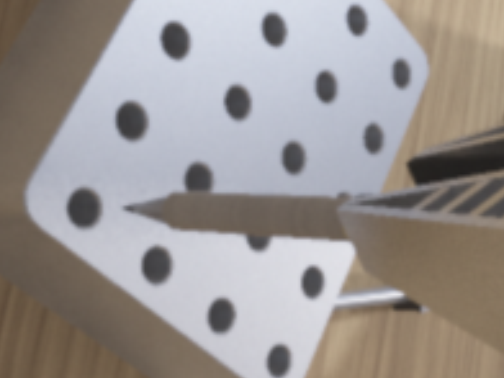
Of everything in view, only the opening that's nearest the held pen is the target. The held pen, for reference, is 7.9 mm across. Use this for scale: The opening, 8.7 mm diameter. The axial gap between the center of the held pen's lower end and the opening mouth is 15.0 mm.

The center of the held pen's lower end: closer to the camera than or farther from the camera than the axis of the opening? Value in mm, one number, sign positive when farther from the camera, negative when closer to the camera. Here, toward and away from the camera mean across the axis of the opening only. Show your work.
Leading end at [124, 208], opening at [84, 208]
Gap along the axis ≈ 15.0 mm
Pushed straight in, it lands at [82, 209]
Its miss has a component of 2.6 px closer to the camera
Scale that way ≈ 3.8 px/mm
Offset = 2.6 / 3.8 = 0.7 mm
=> -0.7
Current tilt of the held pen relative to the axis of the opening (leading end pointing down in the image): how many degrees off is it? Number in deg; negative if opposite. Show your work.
Leading end at [124, 208]
50 mm back along its center line: [296, 216]
If it were straight, that would be at [294, 202]
The difference has a component of 14.2 px down in the image
At about 5.54 px/mm, that's 14.2 / 5.54 = 2.6 mm
Its back end leans asin(2.6 / 50) = 3° that way, so its leading end points up in the image
=> -3
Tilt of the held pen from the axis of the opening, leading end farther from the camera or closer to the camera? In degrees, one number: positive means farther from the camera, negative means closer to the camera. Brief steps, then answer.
Leading end at [124, 208]
50 mm back along its center line: [296, 216]
If it were straight, that would be at [294, 202]
The difference has a component of 1.8 px farther from the camera
At about 3.85 px/mm, that's 1.8 / 3.85 = 0.5 mm
Its back end leans asin(0.5 / 50) = 1° that way, so its leading end points closer to the camera
=> -1
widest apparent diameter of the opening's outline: 39 px
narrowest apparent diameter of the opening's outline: 33 px
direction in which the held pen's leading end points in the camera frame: [-0.75, -0.04, 0.66]
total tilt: 3°
